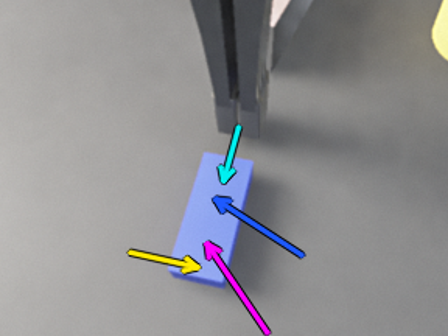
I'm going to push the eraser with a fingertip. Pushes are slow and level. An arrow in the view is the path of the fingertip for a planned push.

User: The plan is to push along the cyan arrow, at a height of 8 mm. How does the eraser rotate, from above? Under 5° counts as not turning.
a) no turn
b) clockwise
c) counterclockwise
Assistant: a
